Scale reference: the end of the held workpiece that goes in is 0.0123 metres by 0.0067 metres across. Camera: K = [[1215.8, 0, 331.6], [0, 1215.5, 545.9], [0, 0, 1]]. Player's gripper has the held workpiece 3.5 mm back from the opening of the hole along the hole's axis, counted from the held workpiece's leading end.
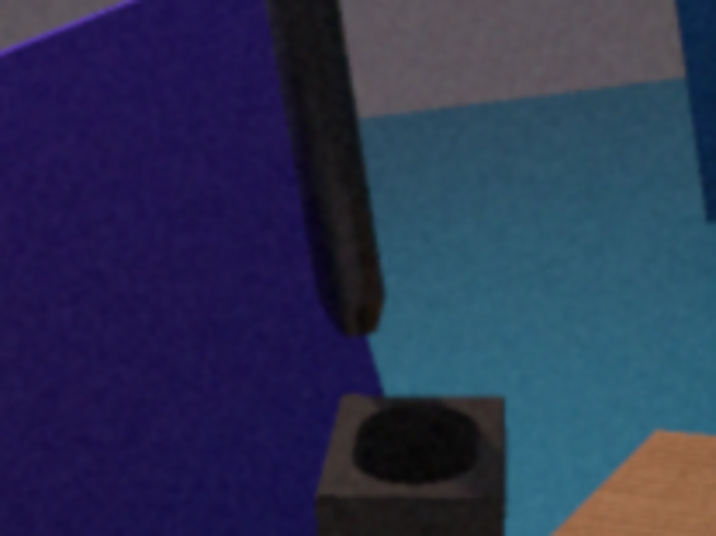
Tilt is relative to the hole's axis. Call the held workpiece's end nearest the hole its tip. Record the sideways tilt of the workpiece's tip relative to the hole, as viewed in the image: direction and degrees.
Right, 7.7°
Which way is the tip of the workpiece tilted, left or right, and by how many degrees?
Right, 7.7 degrees
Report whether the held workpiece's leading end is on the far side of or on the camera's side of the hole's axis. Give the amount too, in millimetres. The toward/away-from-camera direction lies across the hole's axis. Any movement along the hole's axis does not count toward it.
far side, 23.0 mm
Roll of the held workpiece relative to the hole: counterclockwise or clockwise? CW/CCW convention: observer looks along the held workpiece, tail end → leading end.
counterclockwise
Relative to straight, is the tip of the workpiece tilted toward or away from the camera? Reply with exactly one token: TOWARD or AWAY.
TOWARD
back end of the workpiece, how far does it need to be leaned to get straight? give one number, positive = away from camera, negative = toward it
-10.5°
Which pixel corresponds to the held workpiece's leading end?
(357, 331)
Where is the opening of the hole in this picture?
(416, 442)
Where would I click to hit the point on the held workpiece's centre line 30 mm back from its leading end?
(312, 67)
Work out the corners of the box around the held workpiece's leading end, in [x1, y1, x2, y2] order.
[336, 325, 377, 337]
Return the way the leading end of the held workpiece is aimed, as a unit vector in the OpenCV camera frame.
[0.17, 0.92, 0.35]
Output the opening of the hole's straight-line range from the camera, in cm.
12.9 cm
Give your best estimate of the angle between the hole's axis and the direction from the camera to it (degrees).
63.2 deg
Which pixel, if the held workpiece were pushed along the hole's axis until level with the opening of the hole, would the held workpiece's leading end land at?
(358, 358)
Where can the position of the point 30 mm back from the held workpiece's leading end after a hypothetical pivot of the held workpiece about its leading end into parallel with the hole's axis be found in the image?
(347, 67)
